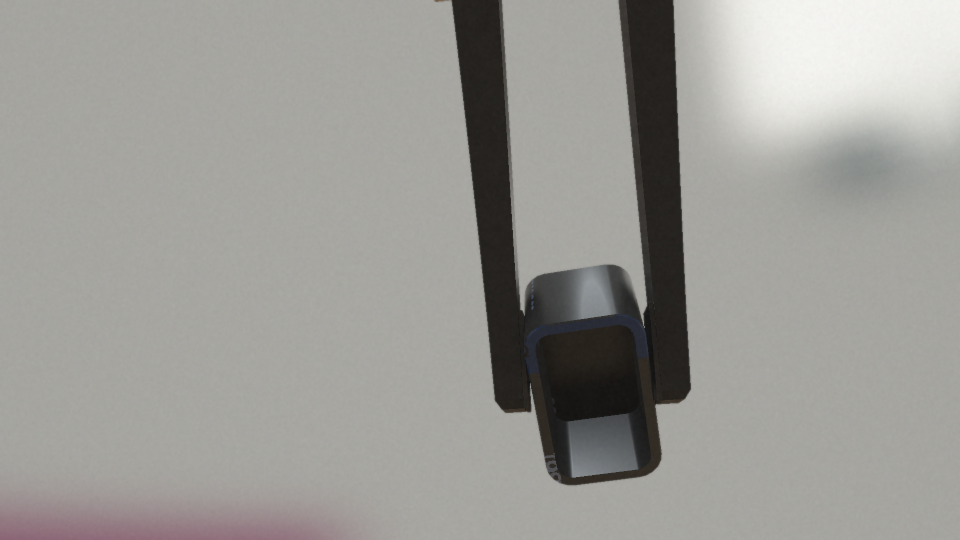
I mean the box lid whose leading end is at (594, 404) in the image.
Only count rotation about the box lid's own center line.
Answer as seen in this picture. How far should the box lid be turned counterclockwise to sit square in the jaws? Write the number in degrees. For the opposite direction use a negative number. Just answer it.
-5.1
